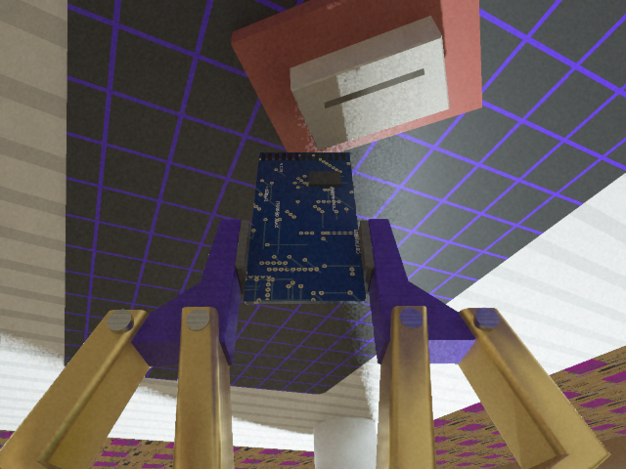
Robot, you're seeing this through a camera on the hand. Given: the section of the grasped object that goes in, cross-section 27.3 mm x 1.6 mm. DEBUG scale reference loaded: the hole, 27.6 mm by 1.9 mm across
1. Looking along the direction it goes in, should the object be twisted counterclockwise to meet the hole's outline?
Yes.
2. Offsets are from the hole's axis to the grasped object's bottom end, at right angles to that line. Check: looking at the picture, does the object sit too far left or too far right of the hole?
Too far left
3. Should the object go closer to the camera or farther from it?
Closer
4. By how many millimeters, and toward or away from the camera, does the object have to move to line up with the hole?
17 mm toward the camera.
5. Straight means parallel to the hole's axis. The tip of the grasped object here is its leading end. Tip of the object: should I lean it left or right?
Left.
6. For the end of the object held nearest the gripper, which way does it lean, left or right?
left
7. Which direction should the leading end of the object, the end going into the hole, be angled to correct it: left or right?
left
